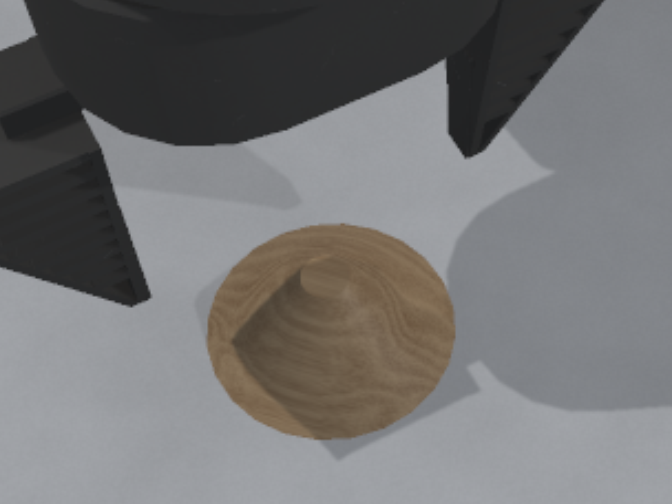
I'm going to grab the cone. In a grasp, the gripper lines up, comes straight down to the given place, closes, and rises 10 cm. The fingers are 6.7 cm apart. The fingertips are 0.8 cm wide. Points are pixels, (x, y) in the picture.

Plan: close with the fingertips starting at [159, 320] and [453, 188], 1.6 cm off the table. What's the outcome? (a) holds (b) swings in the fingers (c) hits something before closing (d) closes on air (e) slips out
e
